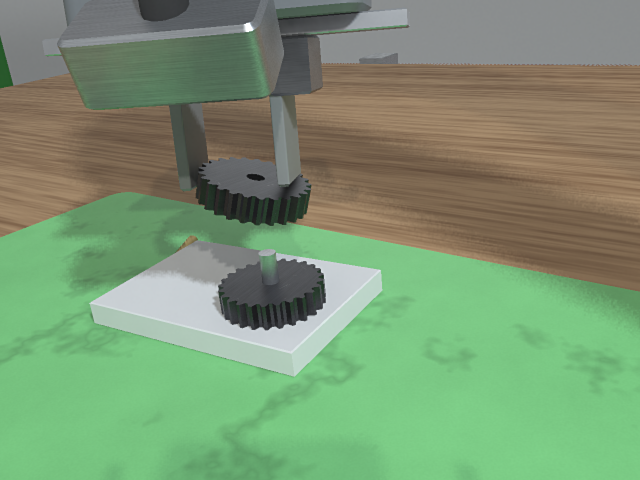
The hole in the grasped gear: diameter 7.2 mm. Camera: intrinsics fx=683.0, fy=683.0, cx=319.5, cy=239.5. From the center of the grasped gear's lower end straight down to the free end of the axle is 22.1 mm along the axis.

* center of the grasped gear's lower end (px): (251, 201)
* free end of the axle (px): (267, 252)
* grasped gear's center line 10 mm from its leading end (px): (255, 178)
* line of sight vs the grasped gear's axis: 68°
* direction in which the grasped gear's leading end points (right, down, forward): [-0.18, 0.89, 0.41]
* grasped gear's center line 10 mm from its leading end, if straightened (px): (248, 177)
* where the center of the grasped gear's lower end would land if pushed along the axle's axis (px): (259, 253)
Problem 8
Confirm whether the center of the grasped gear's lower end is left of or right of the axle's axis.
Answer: left
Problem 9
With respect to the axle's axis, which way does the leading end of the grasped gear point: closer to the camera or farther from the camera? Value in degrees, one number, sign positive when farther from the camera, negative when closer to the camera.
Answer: +4
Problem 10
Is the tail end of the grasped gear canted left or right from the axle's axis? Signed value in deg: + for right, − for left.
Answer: +15
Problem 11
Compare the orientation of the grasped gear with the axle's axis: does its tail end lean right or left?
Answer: right
